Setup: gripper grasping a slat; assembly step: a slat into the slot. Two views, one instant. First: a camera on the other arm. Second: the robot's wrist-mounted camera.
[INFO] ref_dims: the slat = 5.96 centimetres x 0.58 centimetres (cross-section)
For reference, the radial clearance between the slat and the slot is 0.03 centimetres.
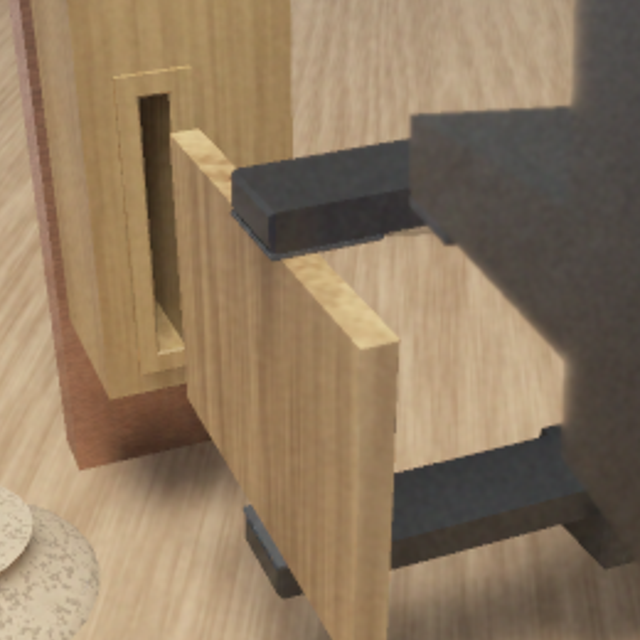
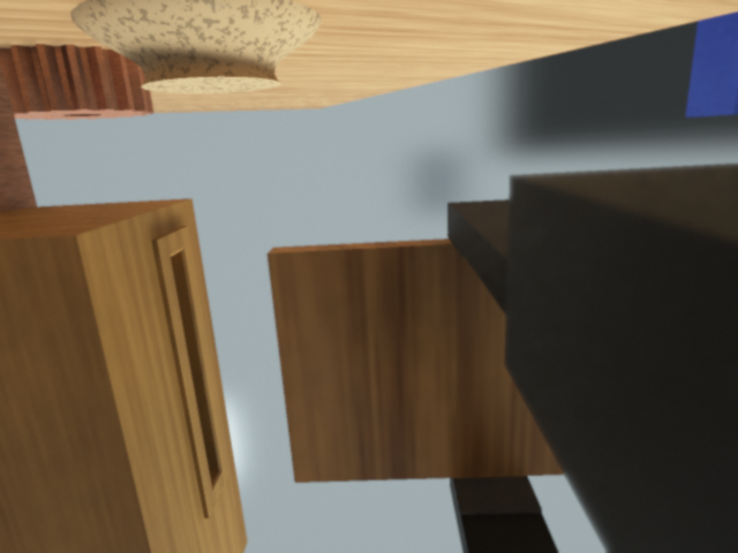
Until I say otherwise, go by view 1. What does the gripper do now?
It's lined up and straight, so push it straight in.
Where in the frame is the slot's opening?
x=164, y=230
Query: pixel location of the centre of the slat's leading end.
x=192, y=271
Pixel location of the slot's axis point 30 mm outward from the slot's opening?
x=208, y=290
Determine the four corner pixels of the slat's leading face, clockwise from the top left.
x=169, y=133, x=198, y=128, x=212, y=391, x=187, y=397
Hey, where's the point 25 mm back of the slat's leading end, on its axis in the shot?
x=233, y=327
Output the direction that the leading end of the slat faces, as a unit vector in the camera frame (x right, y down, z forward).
[-0.32, -0.49, 0.81]
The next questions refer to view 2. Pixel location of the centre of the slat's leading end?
x=284, y=370
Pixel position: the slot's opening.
x=198, y=374
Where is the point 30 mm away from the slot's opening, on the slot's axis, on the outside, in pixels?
x=322, y=370
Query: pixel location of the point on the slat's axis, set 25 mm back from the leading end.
x=388, y=366
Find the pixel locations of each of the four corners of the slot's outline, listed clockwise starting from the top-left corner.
x=171, y=257, x=183, y=250, x=221, y=470, x=212, y=487
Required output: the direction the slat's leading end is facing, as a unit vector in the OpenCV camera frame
[-1.00, 0.05, 0.04]
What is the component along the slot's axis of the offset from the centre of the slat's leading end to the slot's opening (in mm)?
21
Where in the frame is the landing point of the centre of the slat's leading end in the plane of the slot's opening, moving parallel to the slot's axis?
x=199, y=374
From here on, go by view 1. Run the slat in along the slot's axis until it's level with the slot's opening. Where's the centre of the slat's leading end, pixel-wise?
x=163, y=231
